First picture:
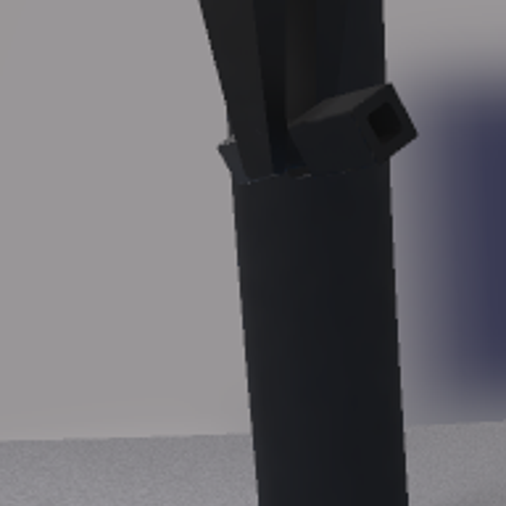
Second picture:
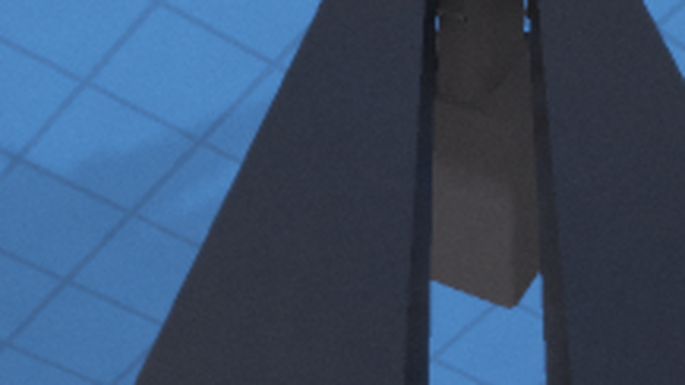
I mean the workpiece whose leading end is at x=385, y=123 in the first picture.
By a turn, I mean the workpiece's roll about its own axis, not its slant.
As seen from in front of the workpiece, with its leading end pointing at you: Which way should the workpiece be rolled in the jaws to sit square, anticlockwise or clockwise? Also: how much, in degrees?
clockwise, 29°
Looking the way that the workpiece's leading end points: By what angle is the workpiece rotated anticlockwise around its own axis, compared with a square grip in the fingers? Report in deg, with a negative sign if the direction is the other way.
-29
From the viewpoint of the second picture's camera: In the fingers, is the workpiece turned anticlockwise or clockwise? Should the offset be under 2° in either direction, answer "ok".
clockwise
